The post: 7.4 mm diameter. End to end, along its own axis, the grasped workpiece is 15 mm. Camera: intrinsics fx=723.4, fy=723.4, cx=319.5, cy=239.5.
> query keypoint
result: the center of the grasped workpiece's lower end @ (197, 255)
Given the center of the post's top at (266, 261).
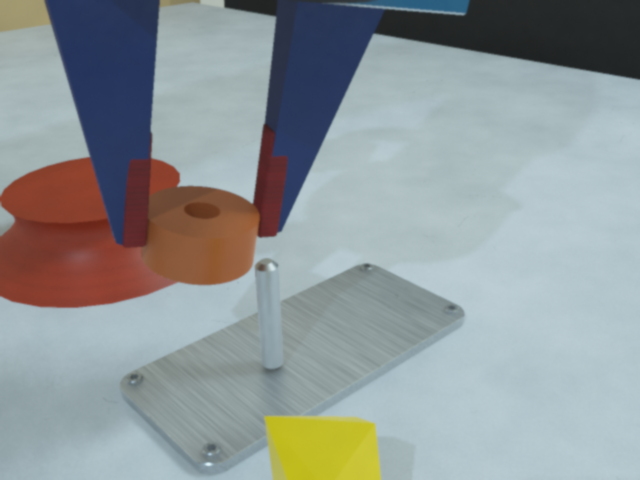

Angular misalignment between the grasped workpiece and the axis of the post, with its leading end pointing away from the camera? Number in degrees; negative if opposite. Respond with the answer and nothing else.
+2.6
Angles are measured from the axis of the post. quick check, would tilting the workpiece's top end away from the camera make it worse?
no
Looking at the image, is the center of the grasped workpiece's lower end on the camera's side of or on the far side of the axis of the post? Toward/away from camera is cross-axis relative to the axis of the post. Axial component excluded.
camera's side
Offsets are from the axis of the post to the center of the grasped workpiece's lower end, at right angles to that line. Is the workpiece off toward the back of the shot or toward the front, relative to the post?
Toward the front
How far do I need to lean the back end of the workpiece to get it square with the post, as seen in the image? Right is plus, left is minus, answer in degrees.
-10.2°
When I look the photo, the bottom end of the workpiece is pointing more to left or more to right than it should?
left
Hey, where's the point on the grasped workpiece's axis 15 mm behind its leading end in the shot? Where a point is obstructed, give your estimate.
(202, 210)
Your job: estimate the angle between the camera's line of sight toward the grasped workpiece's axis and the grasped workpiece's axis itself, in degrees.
59.8 degrees
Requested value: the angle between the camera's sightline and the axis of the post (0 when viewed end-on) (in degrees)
61.5 degrees
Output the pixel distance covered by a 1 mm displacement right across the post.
3.2
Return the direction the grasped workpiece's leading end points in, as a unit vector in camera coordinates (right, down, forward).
[-0.16, 0.87, 0.46]
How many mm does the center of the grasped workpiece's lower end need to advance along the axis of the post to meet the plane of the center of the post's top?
6.8 mm
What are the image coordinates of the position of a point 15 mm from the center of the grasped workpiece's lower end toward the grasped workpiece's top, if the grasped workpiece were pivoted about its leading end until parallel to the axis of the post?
(192, 209)
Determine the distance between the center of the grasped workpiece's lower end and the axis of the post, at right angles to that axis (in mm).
20.9 mm
